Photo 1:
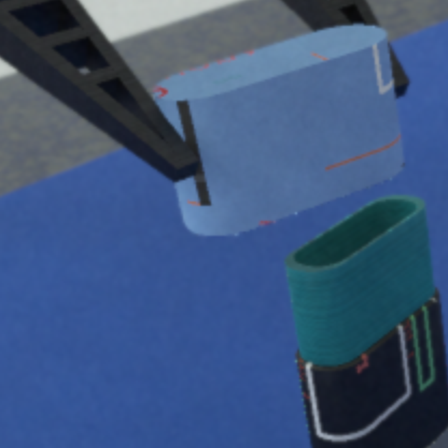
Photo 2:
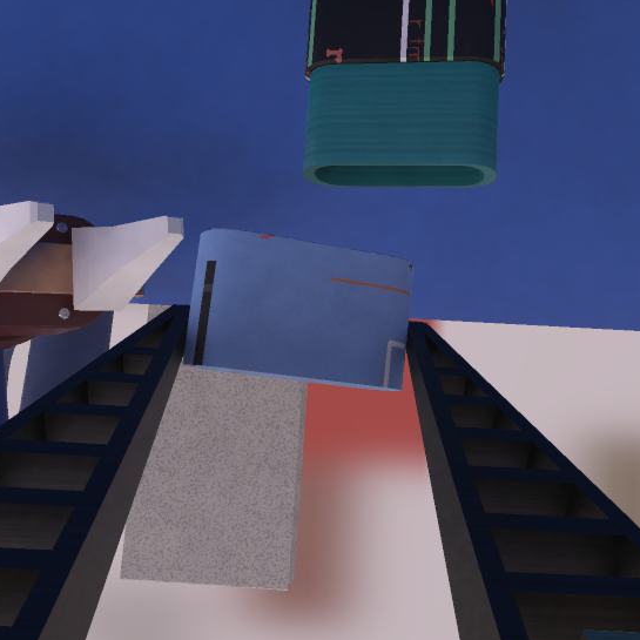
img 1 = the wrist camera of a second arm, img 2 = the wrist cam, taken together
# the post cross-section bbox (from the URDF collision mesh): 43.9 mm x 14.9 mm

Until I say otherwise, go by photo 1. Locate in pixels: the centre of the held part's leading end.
(296, 191)

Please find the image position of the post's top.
(357, 230)

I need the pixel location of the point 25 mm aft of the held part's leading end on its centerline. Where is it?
(275, 80)

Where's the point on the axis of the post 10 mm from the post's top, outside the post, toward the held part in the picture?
(351, 191)

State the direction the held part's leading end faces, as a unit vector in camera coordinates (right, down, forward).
[0.17, 0.89, 0.42]

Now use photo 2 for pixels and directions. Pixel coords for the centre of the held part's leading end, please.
(309, 251)

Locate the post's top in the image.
(398, 176)

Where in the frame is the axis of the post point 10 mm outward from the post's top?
(396, 218)

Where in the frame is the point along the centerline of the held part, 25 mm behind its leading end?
(296, 359)

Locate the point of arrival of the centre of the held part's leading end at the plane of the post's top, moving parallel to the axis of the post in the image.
(314, 177)

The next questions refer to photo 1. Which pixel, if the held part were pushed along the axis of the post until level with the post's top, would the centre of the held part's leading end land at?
(308, 266)

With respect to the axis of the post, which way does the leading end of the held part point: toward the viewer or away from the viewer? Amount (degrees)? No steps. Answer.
Away, 2.7°

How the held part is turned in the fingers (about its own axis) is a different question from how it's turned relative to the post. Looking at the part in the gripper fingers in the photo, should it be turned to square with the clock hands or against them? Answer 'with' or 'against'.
against

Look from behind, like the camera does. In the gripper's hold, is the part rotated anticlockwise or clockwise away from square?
It's rotated clockwise by 11.9 degrees.

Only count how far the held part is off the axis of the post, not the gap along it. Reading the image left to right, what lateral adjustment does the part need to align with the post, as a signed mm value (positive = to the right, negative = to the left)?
+12 mm

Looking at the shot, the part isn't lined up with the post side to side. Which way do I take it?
Right

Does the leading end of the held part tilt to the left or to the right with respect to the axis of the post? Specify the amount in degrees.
Right, 1.4°

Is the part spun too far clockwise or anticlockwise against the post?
clockwise

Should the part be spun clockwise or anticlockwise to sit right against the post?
anticlockwise

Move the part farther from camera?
Yes

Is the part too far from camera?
No

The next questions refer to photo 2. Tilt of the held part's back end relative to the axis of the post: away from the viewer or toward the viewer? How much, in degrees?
Away, 1.2°
